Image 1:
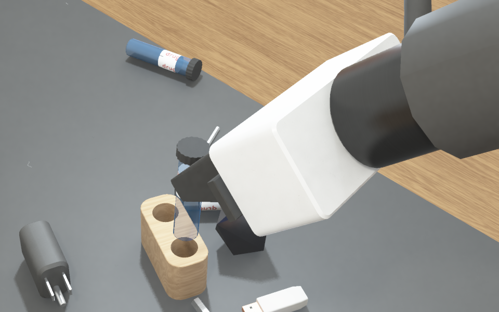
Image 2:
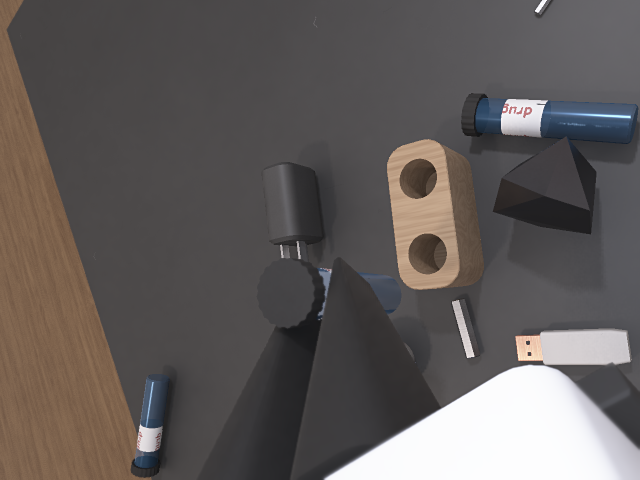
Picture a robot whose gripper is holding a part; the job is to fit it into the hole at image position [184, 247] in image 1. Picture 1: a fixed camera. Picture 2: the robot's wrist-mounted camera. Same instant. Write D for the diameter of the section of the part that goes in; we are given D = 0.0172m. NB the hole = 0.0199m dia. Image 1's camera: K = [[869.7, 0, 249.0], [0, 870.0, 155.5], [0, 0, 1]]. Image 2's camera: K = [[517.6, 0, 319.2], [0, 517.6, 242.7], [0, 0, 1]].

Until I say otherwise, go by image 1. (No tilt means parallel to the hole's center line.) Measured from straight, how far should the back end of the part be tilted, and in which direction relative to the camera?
4°, toward the camera
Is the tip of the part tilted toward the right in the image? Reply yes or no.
no
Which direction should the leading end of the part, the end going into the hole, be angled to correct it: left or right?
right
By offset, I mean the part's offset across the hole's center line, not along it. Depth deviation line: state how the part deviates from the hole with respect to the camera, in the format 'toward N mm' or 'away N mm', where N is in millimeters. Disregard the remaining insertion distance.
toward 19 mm
